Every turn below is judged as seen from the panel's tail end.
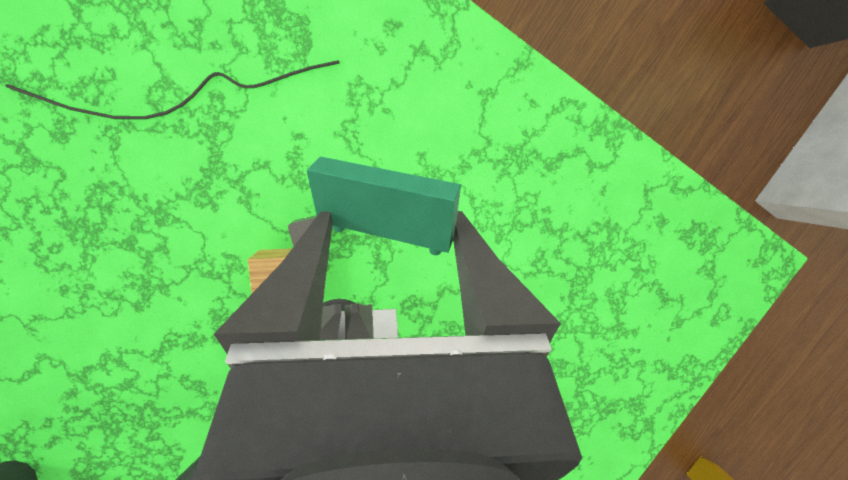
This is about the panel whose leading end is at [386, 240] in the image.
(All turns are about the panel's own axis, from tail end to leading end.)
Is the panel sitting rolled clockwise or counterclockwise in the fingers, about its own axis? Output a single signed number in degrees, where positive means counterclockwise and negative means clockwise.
-20.6

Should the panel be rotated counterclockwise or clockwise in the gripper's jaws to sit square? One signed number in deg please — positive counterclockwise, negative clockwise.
20.6
